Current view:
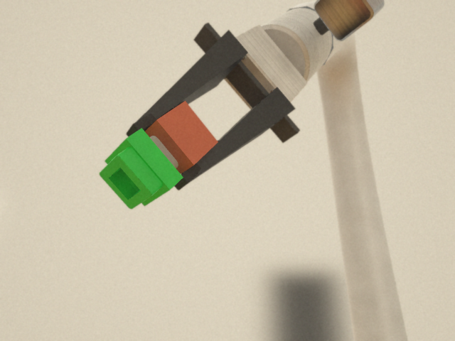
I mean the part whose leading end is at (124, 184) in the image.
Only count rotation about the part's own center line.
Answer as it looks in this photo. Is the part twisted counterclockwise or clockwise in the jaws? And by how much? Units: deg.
clockwise, 4°
